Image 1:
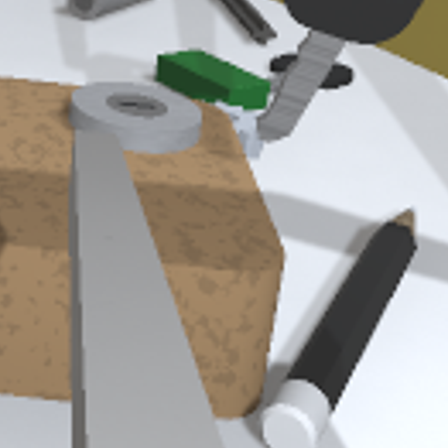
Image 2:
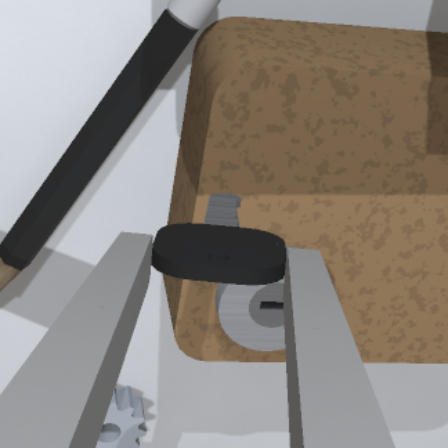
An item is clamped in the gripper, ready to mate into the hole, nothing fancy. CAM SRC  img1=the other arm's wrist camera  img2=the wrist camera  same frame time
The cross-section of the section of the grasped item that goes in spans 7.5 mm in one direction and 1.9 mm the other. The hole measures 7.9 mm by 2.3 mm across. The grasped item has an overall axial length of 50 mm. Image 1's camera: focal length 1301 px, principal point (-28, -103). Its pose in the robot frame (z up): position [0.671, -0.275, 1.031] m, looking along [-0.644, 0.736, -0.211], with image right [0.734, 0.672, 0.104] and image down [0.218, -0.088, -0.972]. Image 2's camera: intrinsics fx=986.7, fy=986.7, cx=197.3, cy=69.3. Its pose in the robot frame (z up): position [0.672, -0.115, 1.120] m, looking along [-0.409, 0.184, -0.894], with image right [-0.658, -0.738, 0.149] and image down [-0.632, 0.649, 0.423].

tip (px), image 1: (263, 138)
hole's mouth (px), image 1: (136, 105)
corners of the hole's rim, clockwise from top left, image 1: (118, 101), (154, 105), (155, 109), (118, 105)
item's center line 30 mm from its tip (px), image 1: (337, 13)
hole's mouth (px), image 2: (275, 305)
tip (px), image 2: (227, 197)
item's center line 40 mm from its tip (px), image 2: (219, 255)
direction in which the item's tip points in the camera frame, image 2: [0.07, -0.13, 0.99]
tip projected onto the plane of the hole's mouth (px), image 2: (219, 173)
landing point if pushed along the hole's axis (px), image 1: (255, 186)
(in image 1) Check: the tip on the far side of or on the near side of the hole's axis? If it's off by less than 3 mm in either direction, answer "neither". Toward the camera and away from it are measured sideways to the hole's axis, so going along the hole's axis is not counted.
near side
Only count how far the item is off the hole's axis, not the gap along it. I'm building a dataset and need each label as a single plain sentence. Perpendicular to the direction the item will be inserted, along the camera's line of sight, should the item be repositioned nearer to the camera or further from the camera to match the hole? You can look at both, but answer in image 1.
It should be repositioned further from the camera.
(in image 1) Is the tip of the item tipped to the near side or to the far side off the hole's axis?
far side
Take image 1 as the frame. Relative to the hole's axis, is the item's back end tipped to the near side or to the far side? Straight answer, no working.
near side
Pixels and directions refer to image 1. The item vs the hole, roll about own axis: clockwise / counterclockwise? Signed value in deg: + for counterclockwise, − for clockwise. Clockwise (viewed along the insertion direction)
+3
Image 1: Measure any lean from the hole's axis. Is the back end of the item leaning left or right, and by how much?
Right, 17°
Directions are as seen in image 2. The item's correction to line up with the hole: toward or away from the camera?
Away
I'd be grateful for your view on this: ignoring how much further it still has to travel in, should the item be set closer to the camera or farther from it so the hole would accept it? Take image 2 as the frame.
farther
